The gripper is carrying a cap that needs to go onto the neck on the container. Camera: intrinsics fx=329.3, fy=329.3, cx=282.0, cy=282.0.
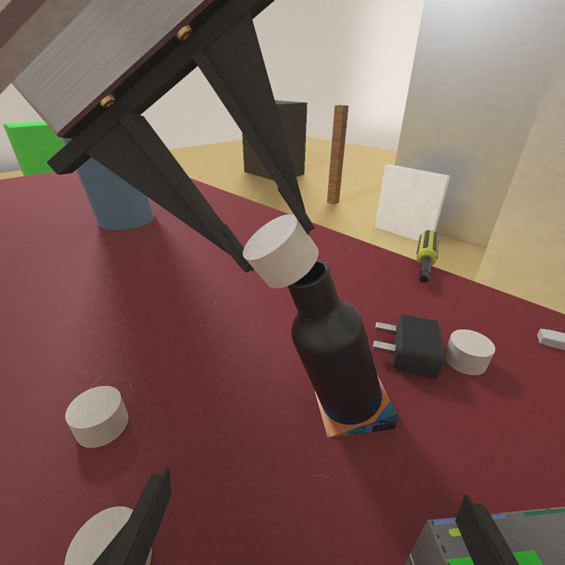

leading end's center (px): (291, 265)
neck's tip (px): (306, 272)
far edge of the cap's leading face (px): (287, 251)
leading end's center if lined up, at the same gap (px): (302, 261)
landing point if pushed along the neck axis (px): (295, 276)

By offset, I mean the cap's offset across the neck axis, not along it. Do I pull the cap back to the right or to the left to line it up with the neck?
right

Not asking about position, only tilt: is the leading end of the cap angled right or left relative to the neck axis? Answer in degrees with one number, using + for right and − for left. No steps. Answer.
+15

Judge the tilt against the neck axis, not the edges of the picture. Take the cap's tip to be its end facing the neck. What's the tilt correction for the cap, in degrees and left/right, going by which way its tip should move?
15° left
